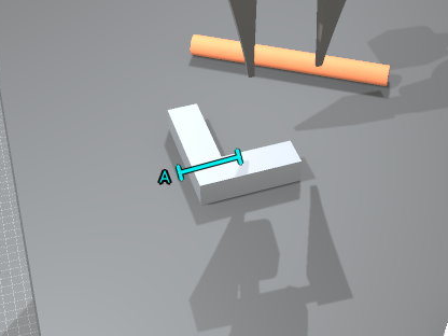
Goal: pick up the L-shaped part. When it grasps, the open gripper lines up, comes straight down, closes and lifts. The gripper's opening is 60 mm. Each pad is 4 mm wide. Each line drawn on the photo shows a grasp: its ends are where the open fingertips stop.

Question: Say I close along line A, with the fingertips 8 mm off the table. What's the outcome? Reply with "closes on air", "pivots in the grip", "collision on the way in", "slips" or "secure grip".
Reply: secure grip
